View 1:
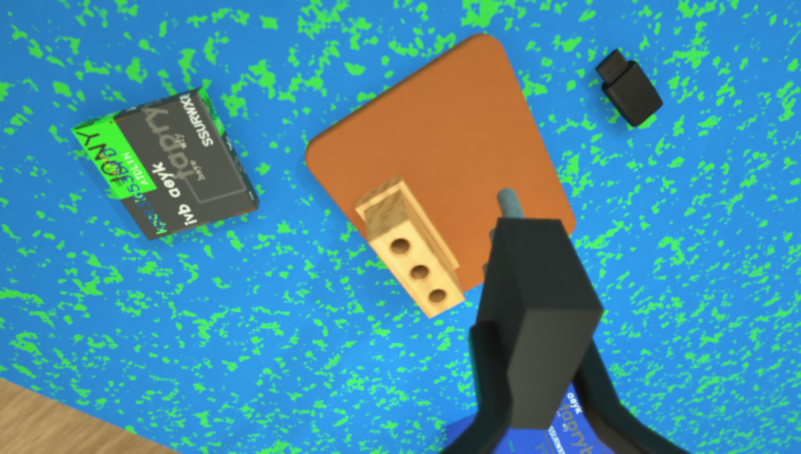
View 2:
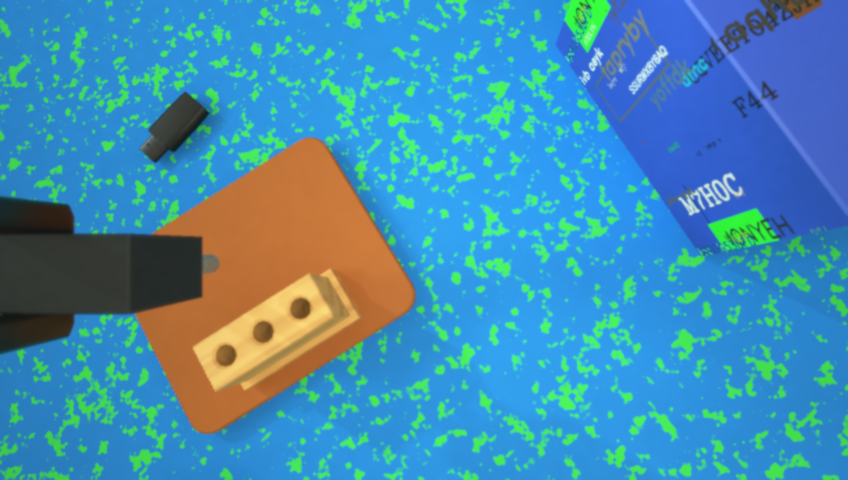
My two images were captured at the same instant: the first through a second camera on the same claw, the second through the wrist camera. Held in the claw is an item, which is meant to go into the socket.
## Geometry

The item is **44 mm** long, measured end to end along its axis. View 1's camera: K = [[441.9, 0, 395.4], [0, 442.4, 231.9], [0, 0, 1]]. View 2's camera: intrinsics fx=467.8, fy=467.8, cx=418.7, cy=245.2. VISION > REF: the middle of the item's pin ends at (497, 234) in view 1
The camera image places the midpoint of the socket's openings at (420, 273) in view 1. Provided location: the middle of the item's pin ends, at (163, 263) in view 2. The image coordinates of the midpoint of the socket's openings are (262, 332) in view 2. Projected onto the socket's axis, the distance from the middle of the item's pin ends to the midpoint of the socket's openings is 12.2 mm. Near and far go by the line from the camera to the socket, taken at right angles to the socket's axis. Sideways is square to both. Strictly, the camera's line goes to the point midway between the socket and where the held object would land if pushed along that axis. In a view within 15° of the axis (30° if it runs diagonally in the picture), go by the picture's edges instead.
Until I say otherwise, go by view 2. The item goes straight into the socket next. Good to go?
Not yet. Swing the item's tail end 7° up in the image and 5° away from the camera, pivoting on its leading end. Twist it 32° counterclockwise, as seen from its tail end. Shift the item 16.9 mm down in the image and 22.0 mm toward the camera. Then slide it straight in.

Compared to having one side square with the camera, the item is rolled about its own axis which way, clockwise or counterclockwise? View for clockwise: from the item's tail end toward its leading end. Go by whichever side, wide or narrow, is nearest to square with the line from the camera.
Clockwise

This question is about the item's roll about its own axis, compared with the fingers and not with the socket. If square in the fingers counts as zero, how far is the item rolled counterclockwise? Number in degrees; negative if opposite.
0
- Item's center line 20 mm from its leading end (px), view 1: (513, 287)
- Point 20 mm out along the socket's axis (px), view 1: (432, 319)
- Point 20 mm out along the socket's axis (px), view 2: (225, 336)
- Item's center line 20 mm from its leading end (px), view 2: (111, 267)
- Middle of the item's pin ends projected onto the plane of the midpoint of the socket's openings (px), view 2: (190, 267)
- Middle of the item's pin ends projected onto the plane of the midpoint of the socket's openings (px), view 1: (484, 210)
